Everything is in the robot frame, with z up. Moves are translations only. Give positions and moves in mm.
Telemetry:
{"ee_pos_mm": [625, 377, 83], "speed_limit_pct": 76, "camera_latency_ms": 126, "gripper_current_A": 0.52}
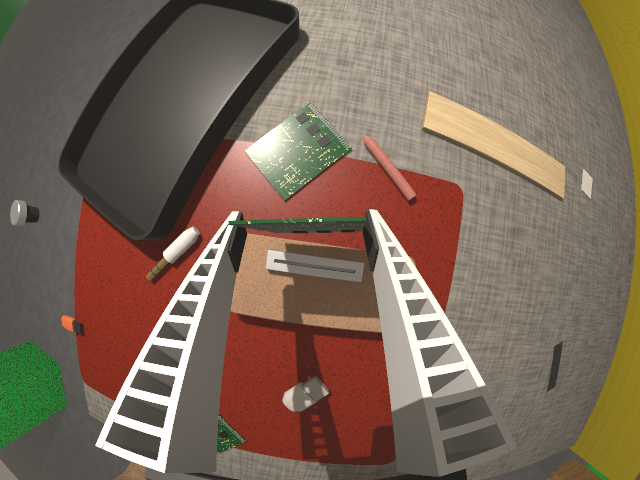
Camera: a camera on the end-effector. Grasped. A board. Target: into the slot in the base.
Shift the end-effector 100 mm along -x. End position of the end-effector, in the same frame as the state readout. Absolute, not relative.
[525, 377, 83]
